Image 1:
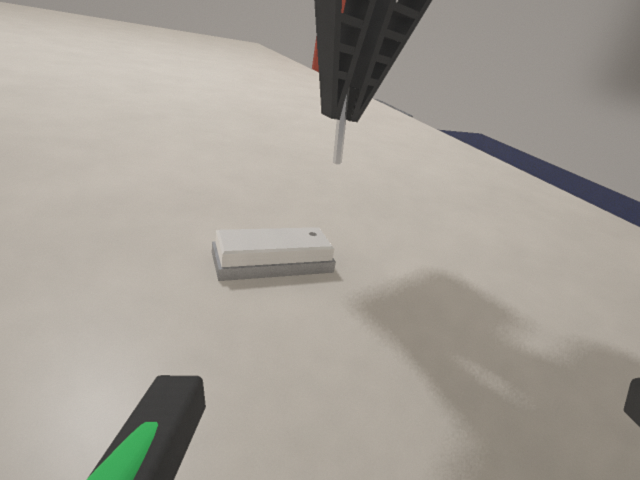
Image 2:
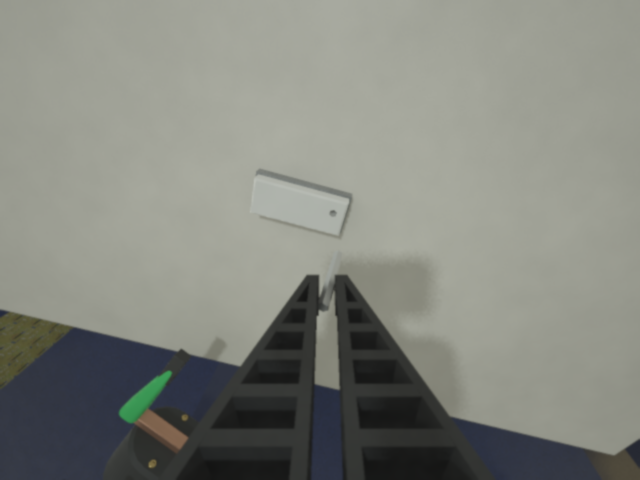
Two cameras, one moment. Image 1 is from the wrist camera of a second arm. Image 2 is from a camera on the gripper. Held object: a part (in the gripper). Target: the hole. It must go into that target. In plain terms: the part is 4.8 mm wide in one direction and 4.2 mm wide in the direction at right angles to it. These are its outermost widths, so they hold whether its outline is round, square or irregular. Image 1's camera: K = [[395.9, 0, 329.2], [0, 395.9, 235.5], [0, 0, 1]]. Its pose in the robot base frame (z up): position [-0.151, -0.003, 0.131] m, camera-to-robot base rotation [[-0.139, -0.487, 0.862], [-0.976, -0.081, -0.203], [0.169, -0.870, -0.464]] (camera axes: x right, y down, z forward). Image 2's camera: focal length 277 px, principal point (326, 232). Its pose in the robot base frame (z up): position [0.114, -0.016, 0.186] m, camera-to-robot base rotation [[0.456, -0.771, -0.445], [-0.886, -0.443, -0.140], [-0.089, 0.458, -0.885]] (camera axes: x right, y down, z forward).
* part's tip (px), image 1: (337, 163)
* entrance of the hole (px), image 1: (312, 234)
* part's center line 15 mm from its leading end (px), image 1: (339, 134)
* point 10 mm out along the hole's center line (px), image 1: (315, 218)
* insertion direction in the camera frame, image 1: [-0.17, 0.87, 0.46]
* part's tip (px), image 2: (338, 254)
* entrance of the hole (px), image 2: (333, 213)
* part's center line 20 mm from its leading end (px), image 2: (331, 277)
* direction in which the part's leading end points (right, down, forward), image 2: [0.18, -0.43, 0.88]
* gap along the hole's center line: 43.4 mm
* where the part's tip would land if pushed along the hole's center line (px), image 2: (341, 218)
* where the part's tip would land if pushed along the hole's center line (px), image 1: (323, 235)

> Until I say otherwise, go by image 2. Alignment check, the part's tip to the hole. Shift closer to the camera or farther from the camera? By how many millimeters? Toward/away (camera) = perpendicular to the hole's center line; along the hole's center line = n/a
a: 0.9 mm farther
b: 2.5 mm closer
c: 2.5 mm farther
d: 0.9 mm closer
b

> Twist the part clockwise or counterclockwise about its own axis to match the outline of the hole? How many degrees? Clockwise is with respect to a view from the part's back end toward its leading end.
Can't tell exactly from this view: probably between 24° clockwise and 10° counterclockwise. I'd look again from closer, or from another side.

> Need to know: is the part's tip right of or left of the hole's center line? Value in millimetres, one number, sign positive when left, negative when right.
-6.0

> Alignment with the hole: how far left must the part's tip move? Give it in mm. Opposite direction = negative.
6.0

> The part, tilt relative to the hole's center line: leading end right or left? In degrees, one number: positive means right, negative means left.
5

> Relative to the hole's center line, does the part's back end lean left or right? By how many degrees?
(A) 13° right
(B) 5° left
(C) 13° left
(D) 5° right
B

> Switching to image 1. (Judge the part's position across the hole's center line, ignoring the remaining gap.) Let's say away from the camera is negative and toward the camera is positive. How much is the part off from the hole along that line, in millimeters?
-1.1 mm

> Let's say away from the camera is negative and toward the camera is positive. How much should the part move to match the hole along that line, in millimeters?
+1.1 mm
